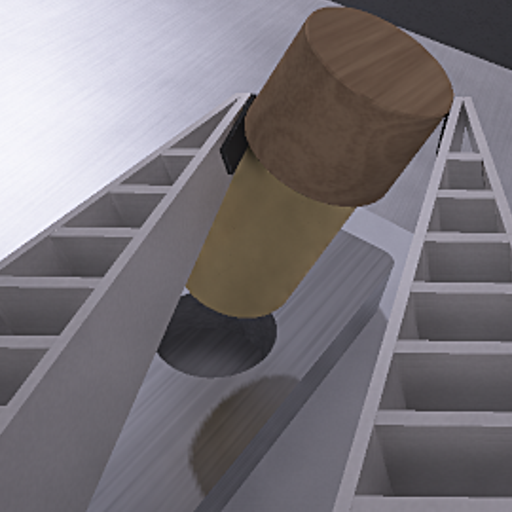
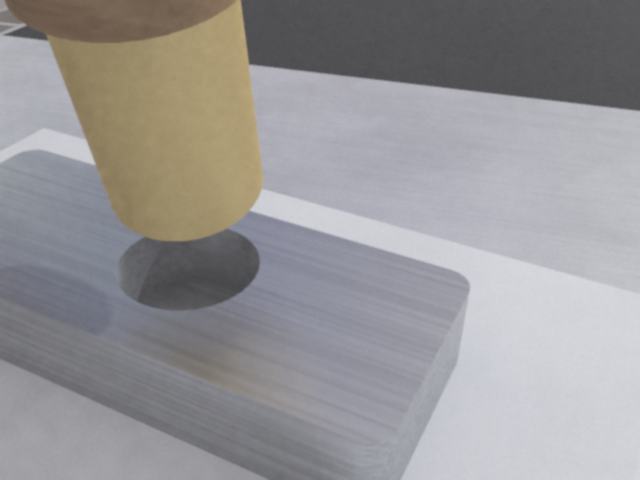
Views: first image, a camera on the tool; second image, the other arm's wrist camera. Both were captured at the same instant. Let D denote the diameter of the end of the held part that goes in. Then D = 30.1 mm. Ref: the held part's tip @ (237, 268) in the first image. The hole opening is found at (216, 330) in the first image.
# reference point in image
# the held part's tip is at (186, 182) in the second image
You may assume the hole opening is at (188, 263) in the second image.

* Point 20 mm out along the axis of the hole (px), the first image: (231, 275)
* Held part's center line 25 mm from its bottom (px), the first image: (283, 203)
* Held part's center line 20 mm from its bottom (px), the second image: (166, 101)
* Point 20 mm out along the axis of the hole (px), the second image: (179, 183)
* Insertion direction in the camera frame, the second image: [-0.01, 0.82, 0.57]
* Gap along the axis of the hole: 20.8 mm
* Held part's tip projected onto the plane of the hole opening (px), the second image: (196, 267)
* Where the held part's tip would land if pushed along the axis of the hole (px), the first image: (222, 326)
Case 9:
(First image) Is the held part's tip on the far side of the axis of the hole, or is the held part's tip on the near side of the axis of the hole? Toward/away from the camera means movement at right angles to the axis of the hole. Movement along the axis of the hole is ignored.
Far side
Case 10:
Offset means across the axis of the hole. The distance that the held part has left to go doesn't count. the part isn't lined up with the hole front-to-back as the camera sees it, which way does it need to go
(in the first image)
forward, toward the camera
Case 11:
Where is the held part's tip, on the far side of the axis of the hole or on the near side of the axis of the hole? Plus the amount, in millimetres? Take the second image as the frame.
1.4 mm to the near side
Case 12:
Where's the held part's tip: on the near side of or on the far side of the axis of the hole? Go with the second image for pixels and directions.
Near side
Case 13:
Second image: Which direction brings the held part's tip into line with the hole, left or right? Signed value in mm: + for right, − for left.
-1.5
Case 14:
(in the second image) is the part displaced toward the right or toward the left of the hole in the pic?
toward the right
